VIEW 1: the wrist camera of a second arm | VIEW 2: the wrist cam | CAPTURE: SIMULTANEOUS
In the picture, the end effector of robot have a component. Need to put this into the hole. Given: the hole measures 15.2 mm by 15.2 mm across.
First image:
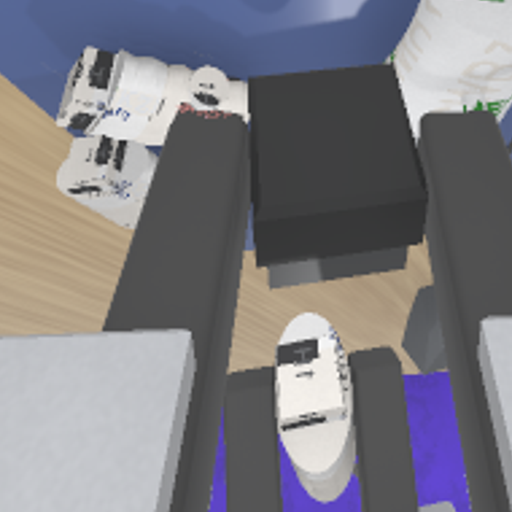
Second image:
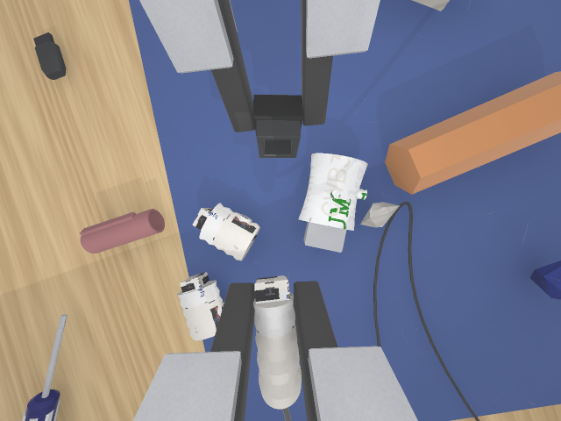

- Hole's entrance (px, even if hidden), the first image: [329, 214]
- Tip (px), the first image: [308, 375]
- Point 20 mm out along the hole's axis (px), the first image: [327, 272]
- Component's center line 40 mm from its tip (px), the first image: [321, 422]
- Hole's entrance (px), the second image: [278, 148]
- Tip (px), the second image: [271, 279]
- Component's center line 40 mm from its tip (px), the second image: [280, 372]
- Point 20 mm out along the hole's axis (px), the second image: [278, 183]
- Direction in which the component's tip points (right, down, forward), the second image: [-0.10, -0.98, 0.16]
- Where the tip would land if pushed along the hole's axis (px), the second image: [271, 148]
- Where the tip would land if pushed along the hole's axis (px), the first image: [306, 215]

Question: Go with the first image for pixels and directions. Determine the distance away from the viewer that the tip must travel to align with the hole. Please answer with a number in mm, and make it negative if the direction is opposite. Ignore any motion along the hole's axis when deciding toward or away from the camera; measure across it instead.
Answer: 0

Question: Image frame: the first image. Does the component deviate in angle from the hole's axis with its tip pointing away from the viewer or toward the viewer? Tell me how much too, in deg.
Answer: Toward, 4°

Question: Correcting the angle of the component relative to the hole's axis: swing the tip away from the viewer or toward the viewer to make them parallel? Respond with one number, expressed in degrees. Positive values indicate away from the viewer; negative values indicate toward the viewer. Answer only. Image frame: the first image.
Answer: +4

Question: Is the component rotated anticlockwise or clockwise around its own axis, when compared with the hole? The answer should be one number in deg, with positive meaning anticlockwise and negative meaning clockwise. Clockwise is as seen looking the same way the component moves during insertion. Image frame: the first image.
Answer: 0
